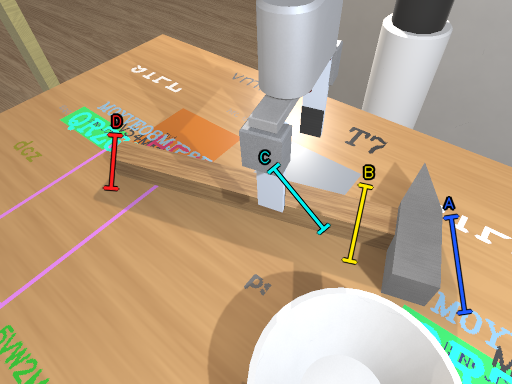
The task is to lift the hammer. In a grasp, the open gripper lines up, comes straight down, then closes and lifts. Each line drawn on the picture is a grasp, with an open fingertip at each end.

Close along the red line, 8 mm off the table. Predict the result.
A finger catches its edge, and pushes it aside.
